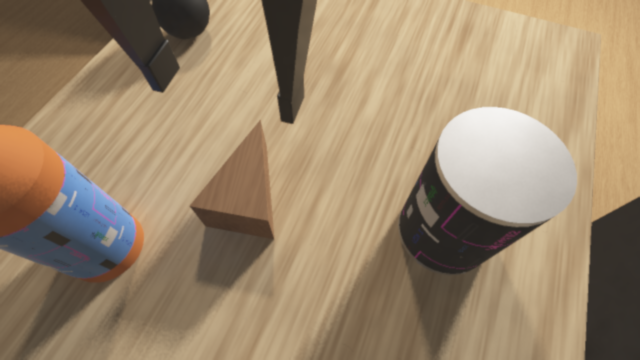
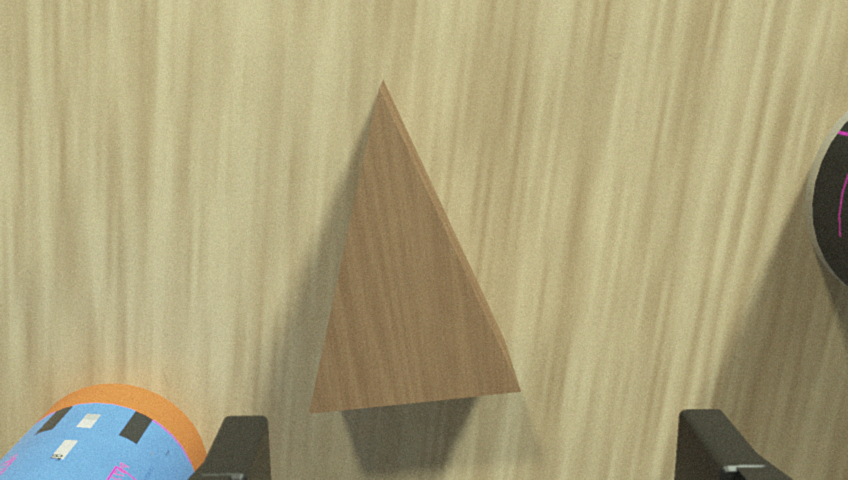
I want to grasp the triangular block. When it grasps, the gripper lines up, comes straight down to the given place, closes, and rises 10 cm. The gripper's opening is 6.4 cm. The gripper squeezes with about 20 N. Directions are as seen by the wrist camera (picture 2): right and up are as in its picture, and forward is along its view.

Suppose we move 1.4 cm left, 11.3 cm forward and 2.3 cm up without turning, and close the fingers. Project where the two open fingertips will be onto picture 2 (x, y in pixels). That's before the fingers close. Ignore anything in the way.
(295, 285) and (512, 282)

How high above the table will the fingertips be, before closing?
1.8 cm

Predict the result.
It's held firmly, and lifts cleanly.

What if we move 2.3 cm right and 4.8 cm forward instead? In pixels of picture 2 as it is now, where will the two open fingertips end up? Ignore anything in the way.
(418, 409) and (713, 405)

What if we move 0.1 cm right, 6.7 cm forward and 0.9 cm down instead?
(327, 430) and (595, 426)

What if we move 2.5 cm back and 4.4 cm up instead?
(236, 178) and (731, 173)

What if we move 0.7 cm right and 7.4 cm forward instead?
(353, 388) and (612, 384)
